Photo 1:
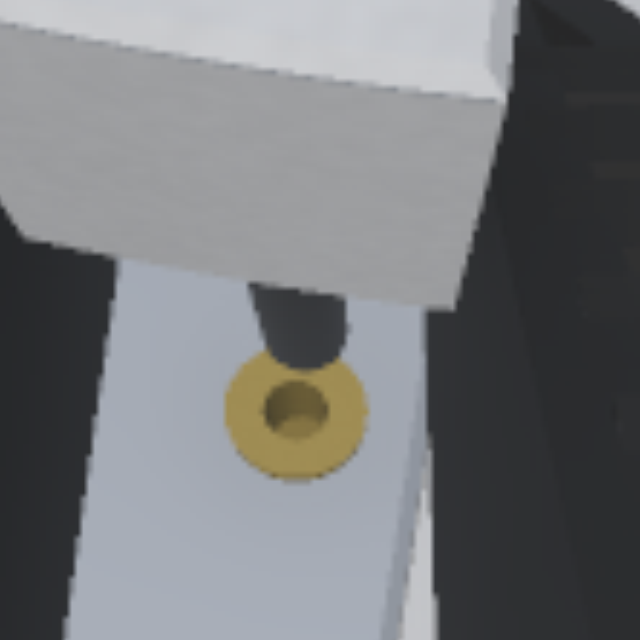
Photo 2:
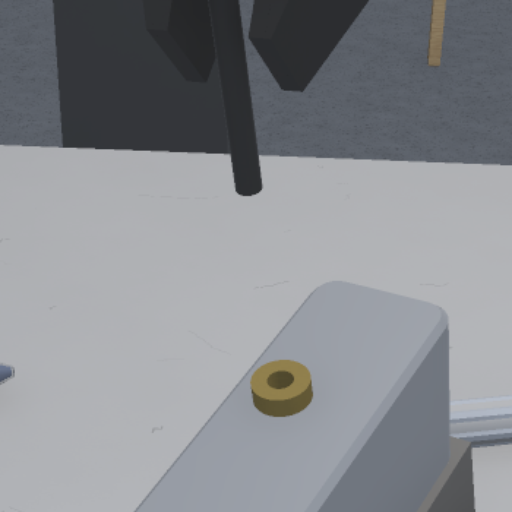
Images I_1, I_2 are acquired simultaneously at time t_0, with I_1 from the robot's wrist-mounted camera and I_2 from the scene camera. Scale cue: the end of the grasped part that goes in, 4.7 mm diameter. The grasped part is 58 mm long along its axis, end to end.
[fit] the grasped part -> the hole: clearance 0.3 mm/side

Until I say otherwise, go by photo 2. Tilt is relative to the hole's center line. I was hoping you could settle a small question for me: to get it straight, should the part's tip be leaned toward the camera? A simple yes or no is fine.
Yes
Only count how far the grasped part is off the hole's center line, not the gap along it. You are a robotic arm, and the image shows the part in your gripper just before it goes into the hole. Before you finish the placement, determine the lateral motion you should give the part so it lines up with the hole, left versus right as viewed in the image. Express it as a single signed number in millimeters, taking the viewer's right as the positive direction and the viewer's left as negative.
+1 mm
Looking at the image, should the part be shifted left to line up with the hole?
No
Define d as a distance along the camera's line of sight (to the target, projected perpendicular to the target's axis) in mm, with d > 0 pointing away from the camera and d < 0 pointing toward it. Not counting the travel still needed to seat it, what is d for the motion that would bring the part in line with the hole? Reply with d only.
-1
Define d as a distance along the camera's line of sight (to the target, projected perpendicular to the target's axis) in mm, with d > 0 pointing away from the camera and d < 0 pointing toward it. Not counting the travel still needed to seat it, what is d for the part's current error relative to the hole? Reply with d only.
1
